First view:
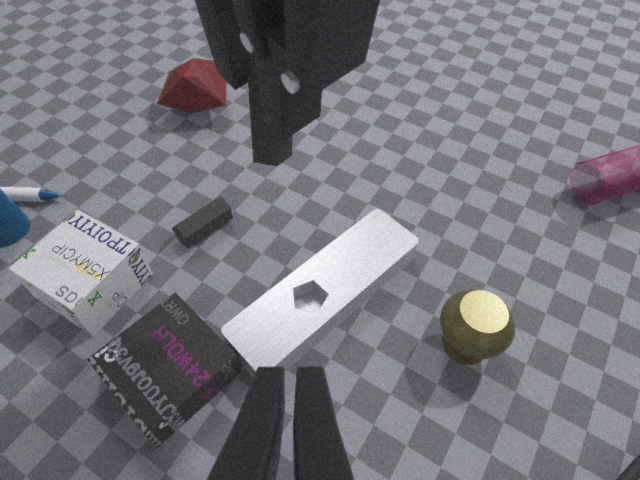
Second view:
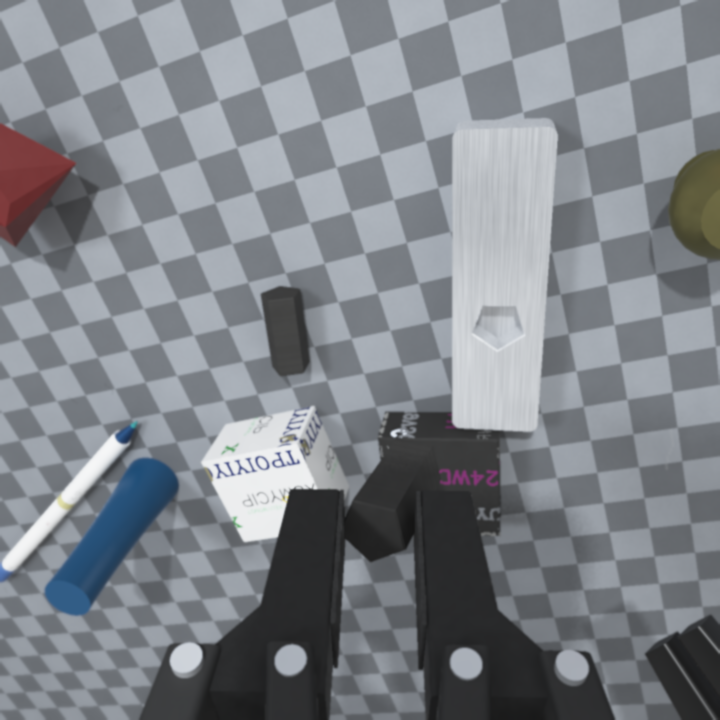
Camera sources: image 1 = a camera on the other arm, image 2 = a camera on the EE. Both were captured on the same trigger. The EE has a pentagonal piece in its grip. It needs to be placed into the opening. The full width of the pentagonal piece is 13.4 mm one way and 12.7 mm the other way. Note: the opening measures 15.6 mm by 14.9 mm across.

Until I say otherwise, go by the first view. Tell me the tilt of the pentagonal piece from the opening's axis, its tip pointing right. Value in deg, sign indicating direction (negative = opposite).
-2

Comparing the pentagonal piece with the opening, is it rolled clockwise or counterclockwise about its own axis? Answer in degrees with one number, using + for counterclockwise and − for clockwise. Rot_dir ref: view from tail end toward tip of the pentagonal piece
-4

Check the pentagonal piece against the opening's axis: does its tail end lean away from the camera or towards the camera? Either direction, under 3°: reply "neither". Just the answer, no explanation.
away

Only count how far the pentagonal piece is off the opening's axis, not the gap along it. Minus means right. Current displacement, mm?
11.6 mm

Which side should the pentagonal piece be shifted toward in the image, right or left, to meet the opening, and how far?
Right, 11.6 mm

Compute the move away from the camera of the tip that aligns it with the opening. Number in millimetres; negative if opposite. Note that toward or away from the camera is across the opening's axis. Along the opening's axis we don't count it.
-13.3

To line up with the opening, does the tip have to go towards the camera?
yes

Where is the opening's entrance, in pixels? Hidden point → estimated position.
(309, 296)

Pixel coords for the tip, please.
(271, 156)

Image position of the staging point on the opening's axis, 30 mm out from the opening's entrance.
(309, 256)

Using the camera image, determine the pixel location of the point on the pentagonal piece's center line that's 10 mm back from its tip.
(270, 128)

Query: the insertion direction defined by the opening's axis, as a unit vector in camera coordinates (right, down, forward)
[0.00, 0.60, 0.80]

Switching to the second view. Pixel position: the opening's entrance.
(498, 326)

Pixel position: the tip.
(413, 463)

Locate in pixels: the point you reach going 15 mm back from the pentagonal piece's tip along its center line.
(393, 496)

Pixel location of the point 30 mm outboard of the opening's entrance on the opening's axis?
(496, 375)

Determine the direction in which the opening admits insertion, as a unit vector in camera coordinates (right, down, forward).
[0.18, -0.48, 0.86]

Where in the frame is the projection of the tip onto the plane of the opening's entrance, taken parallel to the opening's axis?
(440, 327)

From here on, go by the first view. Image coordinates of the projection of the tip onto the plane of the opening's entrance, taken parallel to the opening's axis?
(281, 271)
